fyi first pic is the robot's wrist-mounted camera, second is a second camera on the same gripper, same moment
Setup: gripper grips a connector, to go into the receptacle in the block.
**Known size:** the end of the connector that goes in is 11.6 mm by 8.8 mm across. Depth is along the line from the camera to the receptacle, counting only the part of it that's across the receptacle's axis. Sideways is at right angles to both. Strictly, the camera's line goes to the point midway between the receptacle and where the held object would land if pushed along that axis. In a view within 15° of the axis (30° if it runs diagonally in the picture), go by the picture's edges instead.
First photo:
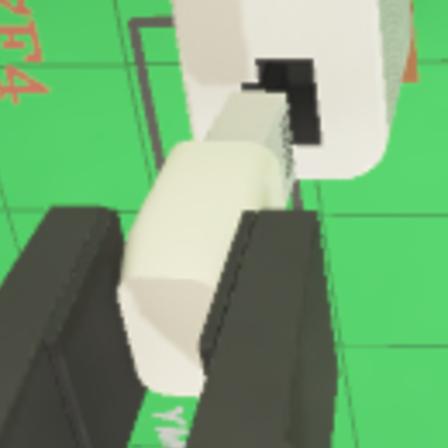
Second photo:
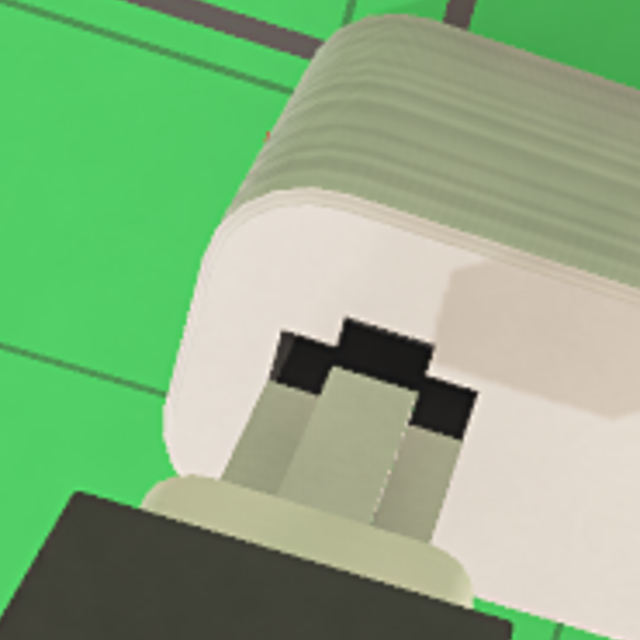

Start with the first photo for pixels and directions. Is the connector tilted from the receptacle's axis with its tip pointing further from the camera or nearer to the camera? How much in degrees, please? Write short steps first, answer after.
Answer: Tip at (264, 133)
30 mm back along its center line: (196, 295)
If it were straight, that would be at (203, 295)
The difference has a component of 2.3 px further from the camera
At about 7.47 px/mm, that's 2.3 / 7.47 = 0.3 mm
Its rear end leans asin(0.3 / 30) = 1° that way, so its tip points nearer to the camera
Answer: 1° nearer
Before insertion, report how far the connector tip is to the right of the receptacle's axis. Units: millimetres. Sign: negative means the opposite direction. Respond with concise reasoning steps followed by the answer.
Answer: Tip at (264, 133), receptacle at (289, 103)
Gap along the axis ≈ 7.6 mm
Pushed straight in, it lands at (276, 100)
Its miss has a component of 12.6 px to the left
Scale that way ≈ 8.16 px/mm
Offset = 12.6 / 8.16 = 1.5 mm
Answer: -1.5
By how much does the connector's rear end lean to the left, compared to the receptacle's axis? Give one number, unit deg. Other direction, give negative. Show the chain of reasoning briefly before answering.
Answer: Tip at (264, 133)
30 mm back along its center line: (196, 295)
If it were straight, that would be at (203, 295)
The difference has a component of 6.8 px to the left
At about 10.12 px/mm, that's 6.8 / 10.12 = 0.7 mm
Its rear end leans asin(0.7 / 30) = 1° that way, so its tip points to the right
Answer: 1
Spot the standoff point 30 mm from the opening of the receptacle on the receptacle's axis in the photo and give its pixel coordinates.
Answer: (235, 252)
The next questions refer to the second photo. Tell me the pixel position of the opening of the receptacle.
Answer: (366, 408)
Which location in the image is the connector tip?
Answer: (352, 455)
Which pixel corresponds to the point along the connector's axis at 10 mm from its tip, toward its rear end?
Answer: (316, 547)
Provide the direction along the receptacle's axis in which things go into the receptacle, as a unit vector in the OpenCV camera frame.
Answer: [0.00, -0.50, 0.87]
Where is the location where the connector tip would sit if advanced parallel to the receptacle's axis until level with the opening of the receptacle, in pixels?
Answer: (378, 389)
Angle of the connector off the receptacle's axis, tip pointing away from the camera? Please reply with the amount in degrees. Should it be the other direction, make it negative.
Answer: 1
